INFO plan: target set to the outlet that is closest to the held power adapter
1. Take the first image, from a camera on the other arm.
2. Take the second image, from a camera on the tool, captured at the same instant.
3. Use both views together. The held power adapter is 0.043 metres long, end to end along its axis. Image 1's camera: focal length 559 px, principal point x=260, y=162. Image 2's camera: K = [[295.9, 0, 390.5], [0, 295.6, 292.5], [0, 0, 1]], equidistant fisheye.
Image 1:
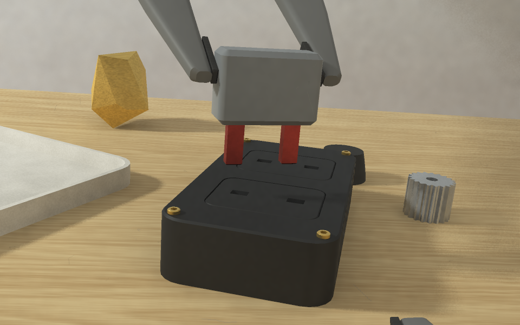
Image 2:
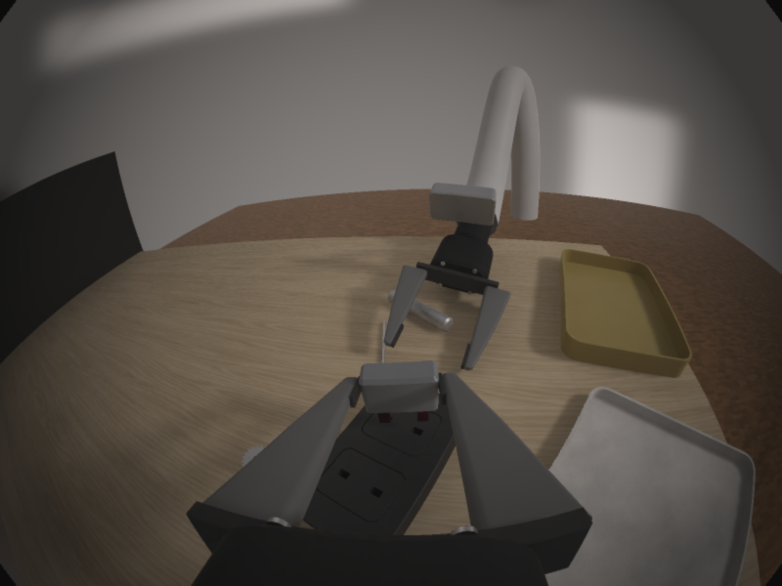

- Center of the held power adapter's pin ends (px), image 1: x=260, y=163
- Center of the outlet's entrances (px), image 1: x=267, y=196
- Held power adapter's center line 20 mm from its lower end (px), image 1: x=264, y=112
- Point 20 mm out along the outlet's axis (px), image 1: x=271, y=146
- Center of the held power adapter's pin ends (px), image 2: x=404, y=419
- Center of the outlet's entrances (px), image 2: x=401, y=424
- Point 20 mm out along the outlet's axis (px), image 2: x=399, y=406
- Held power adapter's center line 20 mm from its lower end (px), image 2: x=401, y=399
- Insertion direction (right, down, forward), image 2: [0.10, 0.85, 0.51]
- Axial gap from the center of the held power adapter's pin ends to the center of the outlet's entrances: 12.1 mm
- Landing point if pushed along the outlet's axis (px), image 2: x=405, y=430
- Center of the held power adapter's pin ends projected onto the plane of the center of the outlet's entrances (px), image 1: x=258, y=192

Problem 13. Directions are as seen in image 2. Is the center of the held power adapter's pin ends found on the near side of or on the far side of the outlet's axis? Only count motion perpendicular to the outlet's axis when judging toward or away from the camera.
Near side

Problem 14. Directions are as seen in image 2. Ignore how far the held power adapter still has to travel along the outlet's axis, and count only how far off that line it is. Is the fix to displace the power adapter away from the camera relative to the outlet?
Yes

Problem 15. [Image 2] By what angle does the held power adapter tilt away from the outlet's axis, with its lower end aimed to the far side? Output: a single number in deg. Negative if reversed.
0

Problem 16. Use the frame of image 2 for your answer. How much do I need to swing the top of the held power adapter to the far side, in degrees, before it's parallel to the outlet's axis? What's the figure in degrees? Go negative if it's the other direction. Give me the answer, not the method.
0

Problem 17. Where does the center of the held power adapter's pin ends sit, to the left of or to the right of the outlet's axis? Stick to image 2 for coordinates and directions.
Right

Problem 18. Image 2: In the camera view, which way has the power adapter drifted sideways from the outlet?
To the right

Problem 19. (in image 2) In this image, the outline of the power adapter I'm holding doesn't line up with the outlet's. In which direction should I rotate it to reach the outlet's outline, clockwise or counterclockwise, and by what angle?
Clockwise, 29°.
